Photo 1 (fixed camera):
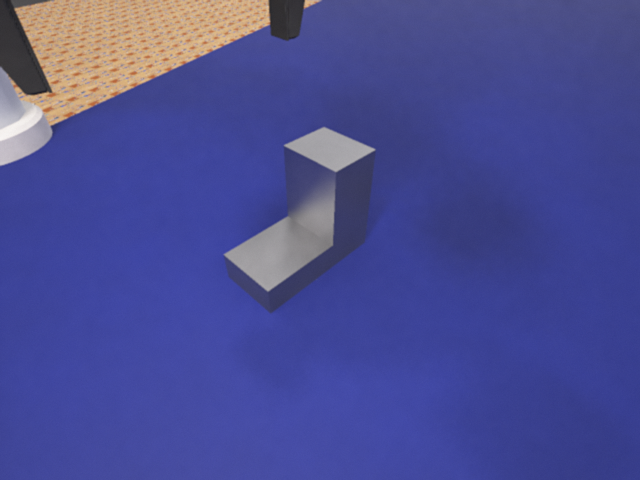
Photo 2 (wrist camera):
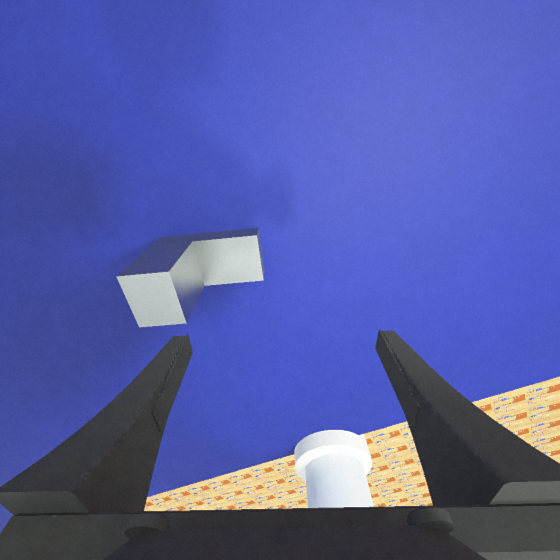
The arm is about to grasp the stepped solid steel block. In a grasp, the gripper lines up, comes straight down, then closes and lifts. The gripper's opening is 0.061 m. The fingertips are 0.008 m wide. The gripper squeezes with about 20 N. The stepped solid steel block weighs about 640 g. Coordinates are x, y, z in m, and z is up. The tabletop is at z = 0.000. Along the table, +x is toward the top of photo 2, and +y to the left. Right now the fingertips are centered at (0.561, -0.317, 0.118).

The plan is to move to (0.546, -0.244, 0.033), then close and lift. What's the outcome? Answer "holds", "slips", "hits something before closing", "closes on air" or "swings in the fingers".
holds

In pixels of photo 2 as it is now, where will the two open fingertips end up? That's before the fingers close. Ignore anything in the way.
(117, 269) and (213, 266)

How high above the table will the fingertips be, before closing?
0.033 m
